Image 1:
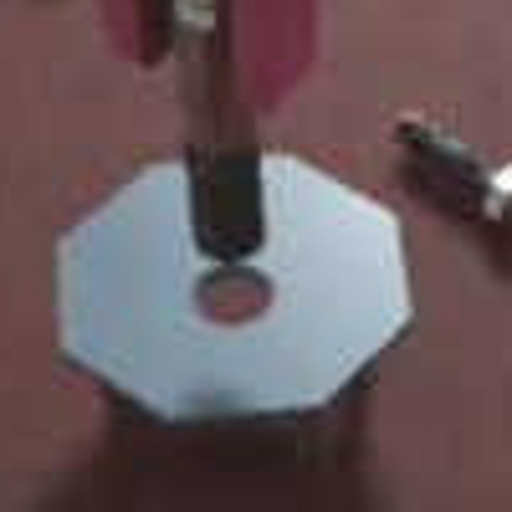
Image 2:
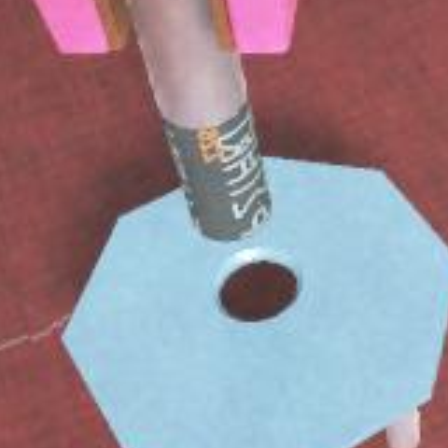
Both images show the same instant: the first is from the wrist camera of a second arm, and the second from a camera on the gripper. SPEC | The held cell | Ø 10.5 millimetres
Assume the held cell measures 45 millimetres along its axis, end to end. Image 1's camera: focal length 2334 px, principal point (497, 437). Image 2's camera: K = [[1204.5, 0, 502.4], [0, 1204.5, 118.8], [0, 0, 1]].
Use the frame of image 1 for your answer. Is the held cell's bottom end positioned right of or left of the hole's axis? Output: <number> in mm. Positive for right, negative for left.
0
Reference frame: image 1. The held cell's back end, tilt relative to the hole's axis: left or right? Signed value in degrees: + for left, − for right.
0
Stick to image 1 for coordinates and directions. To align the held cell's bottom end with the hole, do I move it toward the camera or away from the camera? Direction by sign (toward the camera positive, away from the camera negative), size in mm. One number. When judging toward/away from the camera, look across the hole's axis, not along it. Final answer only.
-2
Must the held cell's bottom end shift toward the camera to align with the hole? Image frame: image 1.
No
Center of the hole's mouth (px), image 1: (232, 294)
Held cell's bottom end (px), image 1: (229, 238)
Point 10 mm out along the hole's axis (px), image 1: (228, 248)
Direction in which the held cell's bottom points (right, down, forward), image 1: [-0.03, 0.63, 0.78]
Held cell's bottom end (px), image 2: (232, 212)
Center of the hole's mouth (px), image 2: (257, 284)
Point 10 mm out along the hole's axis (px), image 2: (245, 240)
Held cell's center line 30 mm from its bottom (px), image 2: (189, 47)
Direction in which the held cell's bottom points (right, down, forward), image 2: [0.00, 0.69, 0.73]
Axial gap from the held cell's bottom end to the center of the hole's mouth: 14 mm
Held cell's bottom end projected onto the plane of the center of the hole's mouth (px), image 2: (248, 275)
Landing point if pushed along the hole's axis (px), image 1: (235, 305)
